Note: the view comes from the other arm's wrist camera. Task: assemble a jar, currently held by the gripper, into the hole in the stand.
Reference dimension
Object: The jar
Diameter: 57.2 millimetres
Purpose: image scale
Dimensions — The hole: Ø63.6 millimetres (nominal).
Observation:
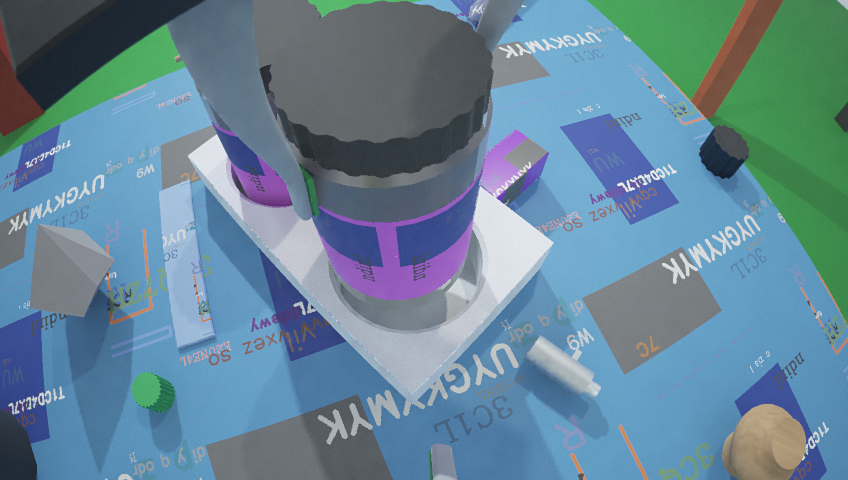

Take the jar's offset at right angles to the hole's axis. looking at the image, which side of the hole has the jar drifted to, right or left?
left
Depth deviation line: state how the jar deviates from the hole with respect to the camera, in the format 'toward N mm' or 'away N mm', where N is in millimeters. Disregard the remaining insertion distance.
away 3.7 mm
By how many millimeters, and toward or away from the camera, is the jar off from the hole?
3.7 mm away from the camera.
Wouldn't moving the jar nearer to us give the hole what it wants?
Yes
